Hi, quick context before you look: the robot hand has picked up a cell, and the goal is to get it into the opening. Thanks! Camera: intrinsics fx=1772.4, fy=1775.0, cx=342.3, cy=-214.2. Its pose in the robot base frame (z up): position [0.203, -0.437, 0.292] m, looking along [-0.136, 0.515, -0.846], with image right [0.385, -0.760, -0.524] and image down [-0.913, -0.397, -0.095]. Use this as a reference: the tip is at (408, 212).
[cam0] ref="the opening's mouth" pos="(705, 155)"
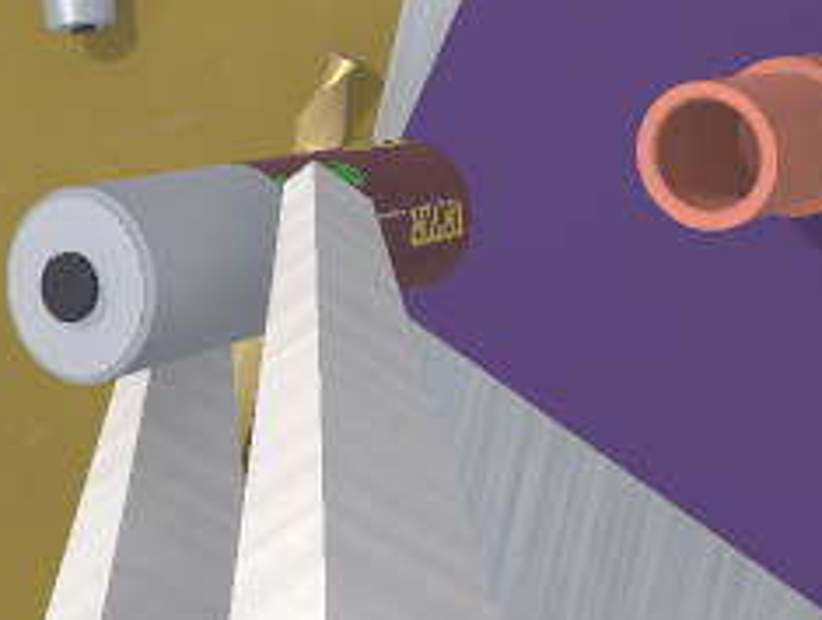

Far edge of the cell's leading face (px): (348, 226)
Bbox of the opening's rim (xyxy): [653, 99, 759, 211]
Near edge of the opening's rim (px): (757, 143)
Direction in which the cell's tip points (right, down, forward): [0.52, 0.10, 0.85]
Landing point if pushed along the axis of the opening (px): (699, 148)
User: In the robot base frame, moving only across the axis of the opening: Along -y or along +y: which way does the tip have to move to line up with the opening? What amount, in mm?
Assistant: 1.1 mm -y
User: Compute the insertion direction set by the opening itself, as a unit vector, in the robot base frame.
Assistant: [0.00, 0.00, -1.00]
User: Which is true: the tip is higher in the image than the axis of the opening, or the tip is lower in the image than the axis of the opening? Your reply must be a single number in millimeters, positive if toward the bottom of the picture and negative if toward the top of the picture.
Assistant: -1.0
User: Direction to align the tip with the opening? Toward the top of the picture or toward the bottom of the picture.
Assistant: Down
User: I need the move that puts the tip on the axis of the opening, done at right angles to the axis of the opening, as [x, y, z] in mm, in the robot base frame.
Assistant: [-0.4, -1.1, 0.0]
